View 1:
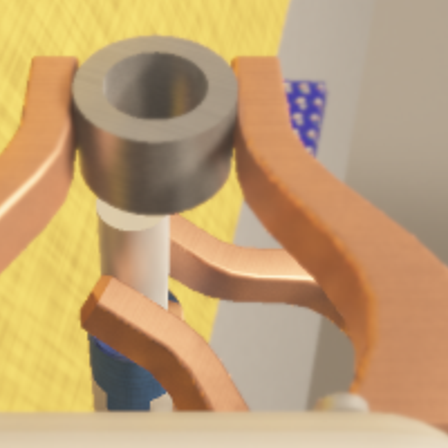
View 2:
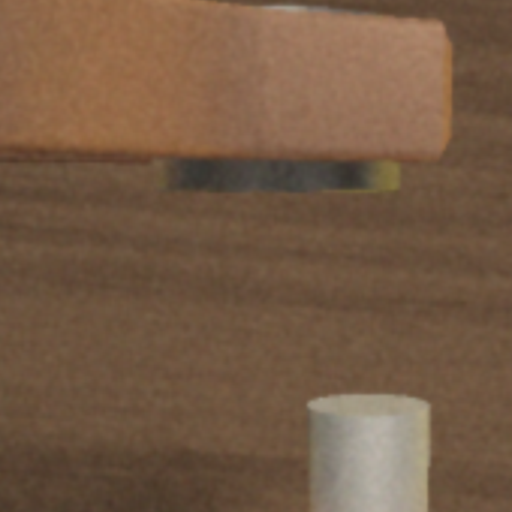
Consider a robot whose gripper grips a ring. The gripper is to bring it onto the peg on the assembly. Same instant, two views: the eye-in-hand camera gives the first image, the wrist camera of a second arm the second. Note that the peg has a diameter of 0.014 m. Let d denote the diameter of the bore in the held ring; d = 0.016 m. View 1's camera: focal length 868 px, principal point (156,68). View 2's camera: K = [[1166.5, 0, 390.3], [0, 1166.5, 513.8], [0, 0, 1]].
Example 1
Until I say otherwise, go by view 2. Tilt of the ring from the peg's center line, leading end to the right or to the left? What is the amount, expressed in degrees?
0°
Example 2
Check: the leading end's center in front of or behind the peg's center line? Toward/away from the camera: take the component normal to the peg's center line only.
in front
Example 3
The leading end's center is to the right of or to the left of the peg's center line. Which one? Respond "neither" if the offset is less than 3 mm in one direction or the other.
left
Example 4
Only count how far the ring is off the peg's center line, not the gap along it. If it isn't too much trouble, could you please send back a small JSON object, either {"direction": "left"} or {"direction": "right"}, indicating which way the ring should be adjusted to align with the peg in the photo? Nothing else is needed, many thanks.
{"direction": "right"}
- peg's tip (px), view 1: (133,202)
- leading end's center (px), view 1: (155,159)
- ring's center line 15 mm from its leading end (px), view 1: (155,88)
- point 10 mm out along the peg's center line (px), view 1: (132,165)
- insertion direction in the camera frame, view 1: [0.00, 0.78, 0.63]
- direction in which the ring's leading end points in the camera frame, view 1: [0.00, 0.78, 0.63]
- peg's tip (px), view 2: (368,404)
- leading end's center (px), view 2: (277,191)
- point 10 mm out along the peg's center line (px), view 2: (368,316)
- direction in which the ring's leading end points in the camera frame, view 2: [-0.01, 0.96, 0.27]
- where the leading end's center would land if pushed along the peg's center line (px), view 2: (282,419)
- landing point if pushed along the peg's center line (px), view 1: (155,252)
